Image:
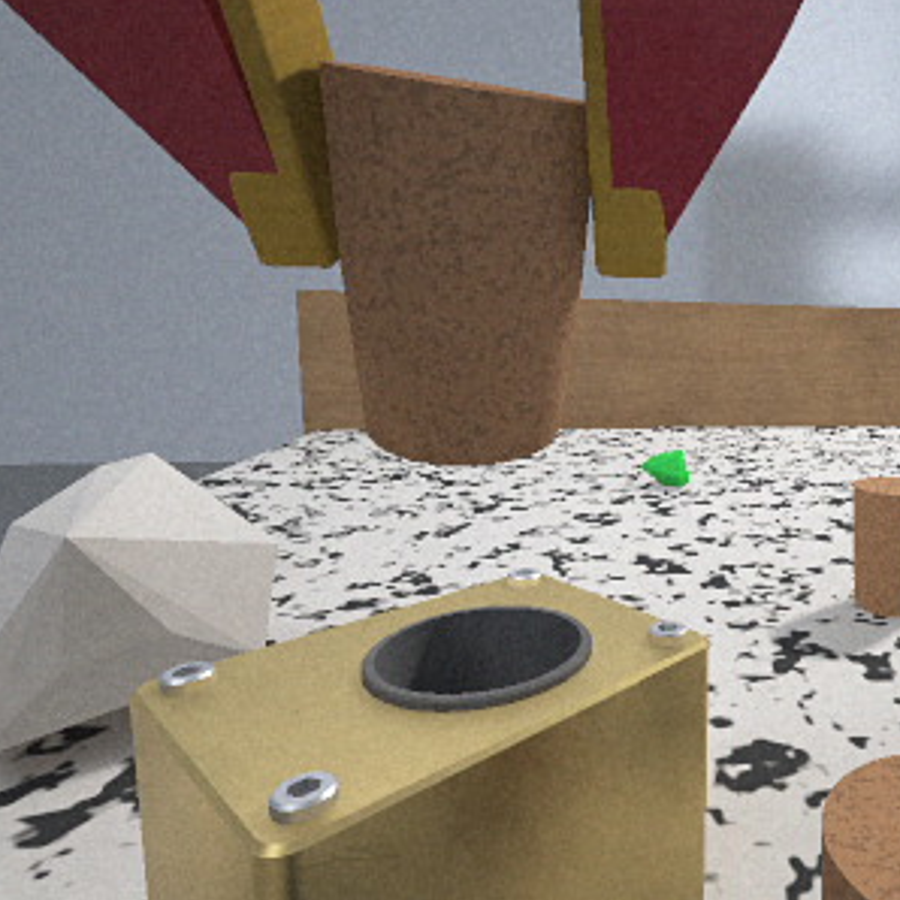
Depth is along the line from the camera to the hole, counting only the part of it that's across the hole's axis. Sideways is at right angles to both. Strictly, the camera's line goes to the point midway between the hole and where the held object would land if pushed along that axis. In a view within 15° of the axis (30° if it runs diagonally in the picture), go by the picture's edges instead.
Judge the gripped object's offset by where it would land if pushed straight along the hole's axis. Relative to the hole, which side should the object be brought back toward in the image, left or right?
Right

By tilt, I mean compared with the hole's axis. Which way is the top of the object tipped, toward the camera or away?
toward

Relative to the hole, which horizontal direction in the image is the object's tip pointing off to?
Left

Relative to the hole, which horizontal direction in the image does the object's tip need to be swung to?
Right

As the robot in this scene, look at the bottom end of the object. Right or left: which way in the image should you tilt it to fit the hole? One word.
right

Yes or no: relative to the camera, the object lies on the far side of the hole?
No

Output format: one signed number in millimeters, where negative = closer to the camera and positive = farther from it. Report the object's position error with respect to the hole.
-2.9

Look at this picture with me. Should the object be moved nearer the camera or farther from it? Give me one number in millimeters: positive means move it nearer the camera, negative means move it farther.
-2.9 mm
